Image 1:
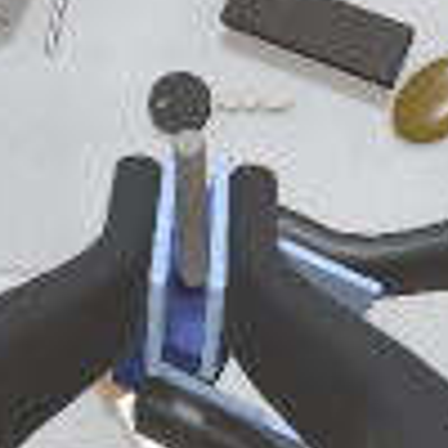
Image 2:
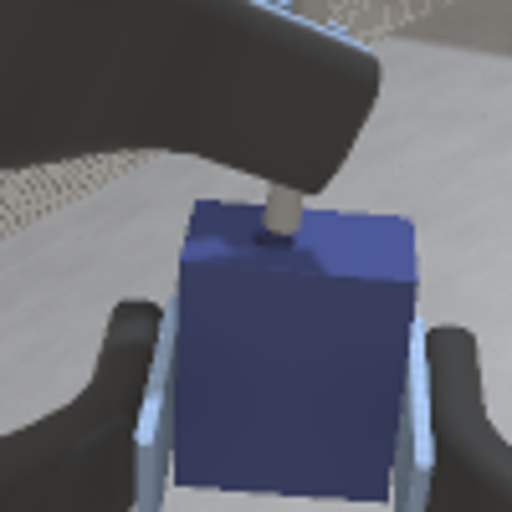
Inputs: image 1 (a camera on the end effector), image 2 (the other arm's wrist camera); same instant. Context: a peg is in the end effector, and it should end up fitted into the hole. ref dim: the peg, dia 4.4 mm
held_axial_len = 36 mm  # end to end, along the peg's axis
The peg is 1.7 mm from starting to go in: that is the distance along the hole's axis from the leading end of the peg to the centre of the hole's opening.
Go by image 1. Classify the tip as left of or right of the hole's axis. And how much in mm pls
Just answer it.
1 mm right
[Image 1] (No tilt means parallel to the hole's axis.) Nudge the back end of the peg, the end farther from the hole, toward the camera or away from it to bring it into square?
Toward the camera
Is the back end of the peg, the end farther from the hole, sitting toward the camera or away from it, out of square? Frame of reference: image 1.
Away from it
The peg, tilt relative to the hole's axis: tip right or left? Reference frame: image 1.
right
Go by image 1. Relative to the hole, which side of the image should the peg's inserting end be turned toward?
Left
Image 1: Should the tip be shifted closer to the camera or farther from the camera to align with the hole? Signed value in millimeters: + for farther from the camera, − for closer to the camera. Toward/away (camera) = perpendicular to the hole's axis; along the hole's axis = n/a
0
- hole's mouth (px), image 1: (188, 281)
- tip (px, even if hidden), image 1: (196, 275)
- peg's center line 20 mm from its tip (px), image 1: (192, 206)
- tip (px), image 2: (281, 228)
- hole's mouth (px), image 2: (274, 237)
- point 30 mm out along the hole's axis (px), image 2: (292, 6)
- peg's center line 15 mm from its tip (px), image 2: (296, 112)
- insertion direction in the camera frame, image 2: [-0.09, 0.91, 0.40]
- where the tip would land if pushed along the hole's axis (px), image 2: (280, 241)
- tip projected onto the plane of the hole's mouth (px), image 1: (195, 280)
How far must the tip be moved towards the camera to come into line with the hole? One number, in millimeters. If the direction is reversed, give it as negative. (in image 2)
-1
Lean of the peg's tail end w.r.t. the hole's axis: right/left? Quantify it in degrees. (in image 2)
3° right
